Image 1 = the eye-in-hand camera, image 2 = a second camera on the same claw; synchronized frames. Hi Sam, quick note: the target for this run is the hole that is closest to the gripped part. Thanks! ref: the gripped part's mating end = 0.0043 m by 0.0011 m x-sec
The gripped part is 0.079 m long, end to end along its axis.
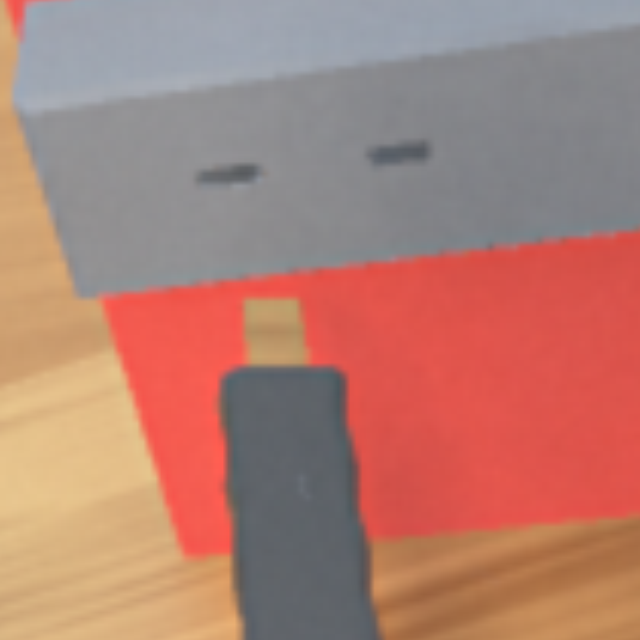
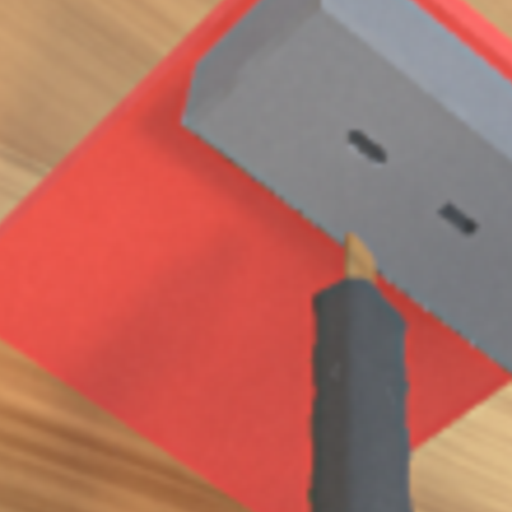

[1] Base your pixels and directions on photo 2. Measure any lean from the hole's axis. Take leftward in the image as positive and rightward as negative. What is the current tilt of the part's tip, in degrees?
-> 3°

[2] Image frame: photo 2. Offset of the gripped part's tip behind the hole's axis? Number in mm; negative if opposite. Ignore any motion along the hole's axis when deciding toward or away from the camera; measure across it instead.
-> 4.2

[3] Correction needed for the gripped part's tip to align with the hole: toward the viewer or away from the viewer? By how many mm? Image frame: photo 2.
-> toward, 4.2 mm

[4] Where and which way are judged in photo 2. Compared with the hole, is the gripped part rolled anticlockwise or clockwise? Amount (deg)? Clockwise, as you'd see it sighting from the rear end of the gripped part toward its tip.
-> Unclear from this view: somewhere between 35 degrees clockwise and 7 degrees clockwise. I'd look again from closer, or from another side.

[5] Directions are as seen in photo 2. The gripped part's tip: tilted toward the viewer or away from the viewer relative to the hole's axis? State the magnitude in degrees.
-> toward, 4 degrees

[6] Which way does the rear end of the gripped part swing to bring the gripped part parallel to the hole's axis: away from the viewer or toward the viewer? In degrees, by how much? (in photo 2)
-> toward, 4 degrees
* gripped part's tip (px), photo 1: (271, 303)
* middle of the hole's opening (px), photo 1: (230, 176)
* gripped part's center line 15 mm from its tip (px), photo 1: (288, 453)
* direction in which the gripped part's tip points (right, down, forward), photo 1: [0.00, -0.69, 0.72]
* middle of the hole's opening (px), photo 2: (366, 147)
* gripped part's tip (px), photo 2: (358, 246)
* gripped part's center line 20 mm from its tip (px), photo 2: (360, 396)
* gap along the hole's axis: 11.2 mm
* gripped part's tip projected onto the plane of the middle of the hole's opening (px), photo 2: (364, 180)
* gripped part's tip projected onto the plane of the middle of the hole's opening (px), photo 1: (272, 203)

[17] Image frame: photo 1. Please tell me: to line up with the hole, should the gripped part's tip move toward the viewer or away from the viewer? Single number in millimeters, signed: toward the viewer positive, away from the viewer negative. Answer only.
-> 2.6

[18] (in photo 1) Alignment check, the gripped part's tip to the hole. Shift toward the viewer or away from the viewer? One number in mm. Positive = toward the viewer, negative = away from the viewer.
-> 2.6
